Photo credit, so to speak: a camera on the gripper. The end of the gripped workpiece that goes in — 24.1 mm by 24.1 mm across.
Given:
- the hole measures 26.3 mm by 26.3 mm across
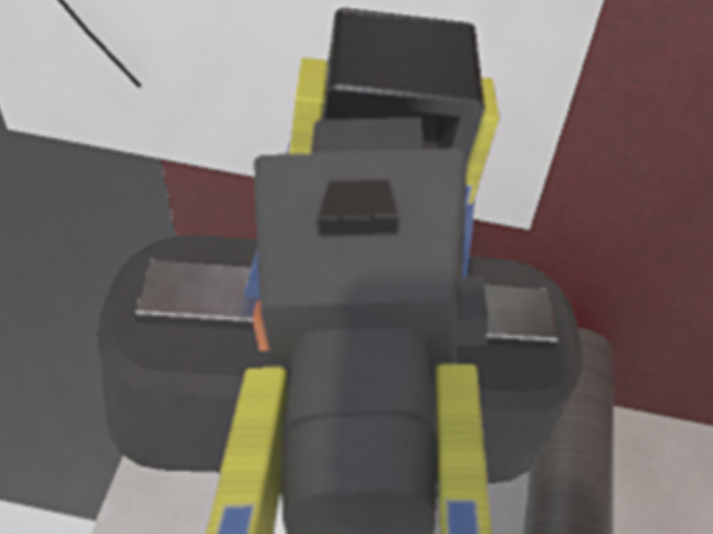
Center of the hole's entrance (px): (396, 148)
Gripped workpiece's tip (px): (369, 153)
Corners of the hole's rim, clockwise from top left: (347, 104), (461, 116), (439, 187), (335, 178)
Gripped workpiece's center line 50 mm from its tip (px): (364, 361)
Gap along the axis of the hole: 2.8 mm
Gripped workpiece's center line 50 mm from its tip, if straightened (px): (361, 366)
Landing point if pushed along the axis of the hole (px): (370, 144)
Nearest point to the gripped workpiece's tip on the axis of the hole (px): (396, 157)

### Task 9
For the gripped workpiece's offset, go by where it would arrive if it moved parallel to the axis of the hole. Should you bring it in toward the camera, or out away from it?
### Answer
Out away from it

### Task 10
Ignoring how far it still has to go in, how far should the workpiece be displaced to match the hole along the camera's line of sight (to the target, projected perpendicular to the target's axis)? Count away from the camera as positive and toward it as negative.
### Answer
+1.2 mm

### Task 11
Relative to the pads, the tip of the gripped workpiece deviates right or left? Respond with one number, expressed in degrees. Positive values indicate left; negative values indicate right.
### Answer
1

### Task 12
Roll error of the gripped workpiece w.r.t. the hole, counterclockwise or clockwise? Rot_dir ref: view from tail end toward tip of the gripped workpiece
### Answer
Counterclockwise

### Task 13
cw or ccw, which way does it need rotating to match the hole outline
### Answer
cw

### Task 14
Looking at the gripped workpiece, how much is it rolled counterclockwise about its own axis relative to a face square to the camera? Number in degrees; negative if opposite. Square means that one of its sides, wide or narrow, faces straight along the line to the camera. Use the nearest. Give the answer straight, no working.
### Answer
4
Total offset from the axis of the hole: 6.2 mm
